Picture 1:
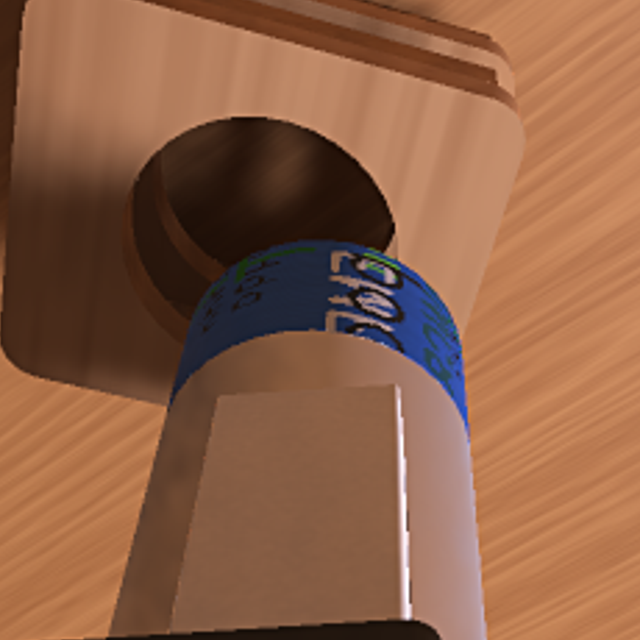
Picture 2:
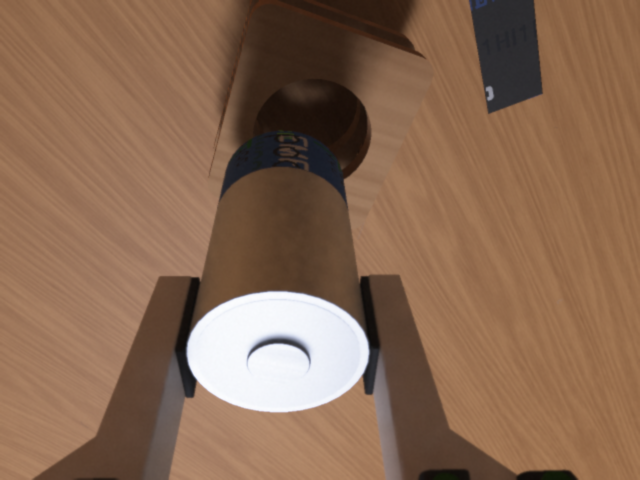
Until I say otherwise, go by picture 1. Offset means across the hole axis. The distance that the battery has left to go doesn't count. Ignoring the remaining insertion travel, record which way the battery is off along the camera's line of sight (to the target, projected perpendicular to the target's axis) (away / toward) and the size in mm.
Away, 6.1 mm

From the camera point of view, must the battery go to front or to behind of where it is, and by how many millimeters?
To front, 6.1 mm

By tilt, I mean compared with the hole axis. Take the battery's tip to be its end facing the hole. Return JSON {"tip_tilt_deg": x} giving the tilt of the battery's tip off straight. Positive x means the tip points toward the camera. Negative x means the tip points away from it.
{"tip_tilt_deg": 3}

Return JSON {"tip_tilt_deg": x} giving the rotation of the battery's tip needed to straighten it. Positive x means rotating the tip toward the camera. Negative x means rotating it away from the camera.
{"tip_tilt_deg": -3}

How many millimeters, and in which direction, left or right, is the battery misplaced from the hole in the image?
10.3 mm, right

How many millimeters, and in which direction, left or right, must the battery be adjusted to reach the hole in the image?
10.3 mm, left

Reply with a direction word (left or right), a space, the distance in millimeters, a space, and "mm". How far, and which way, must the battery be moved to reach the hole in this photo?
left 10.3 mm

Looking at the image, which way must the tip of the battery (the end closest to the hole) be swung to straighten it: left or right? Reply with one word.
right

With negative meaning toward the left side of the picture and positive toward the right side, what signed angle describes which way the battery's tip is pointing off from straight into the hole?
-2°

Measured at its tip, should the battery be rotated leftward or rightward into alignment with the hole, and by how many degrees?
Rightward, 2°
